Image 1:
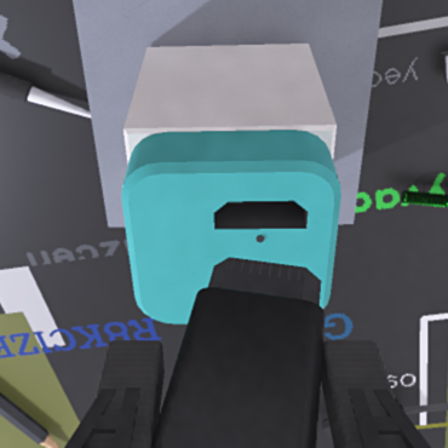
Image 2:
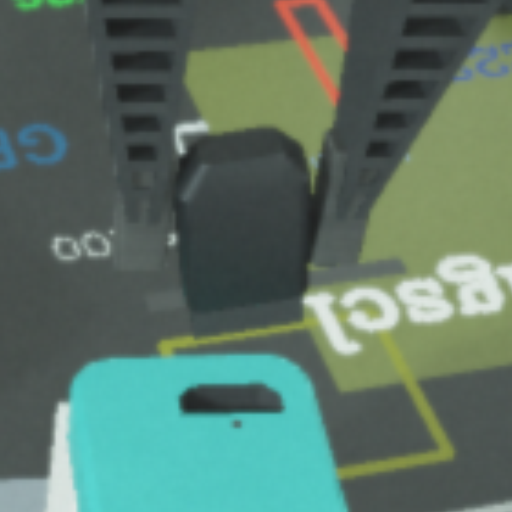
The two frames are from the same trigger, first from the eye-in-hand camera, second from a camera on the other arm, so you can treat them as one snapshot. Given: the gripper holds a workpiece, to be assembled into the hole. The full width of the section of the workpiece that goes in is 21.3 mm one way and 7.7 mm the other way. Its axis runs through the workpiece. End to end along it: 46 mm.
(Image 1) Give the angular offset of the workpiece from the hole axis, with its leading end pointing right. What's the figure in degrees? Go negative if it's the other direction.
12
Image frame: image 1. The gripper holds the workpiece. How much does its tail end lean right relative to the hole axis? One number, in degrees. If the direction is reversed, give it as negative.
-12
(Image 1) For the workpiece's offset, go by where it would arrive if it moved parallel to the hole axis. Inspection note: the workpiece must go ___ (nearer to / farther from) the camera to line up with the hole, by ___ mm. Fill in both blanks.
Farther from, 2.2 mm
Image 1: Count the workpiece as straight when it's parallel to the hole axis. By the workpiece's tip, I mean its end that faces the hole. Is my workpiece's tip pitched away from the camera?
No.
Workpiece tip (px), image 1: [266, 274]
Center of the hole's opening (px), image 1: [260, 215]
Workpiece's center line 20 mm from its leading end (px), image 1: [251, 359]
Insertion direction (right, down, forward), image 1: [0.02, -0.53, 0.85]
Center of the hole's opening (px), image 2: [230, 398]
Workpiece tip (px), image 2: [245, 317]
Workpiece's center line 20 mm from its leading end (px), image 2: [242, 248]
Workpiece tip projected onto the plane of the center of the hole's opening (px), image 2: [228, 390]
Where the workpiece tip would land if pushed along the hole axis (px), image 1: [260, 207]
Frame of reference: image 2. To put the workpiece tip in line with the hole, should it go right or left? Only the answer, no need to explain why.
Right
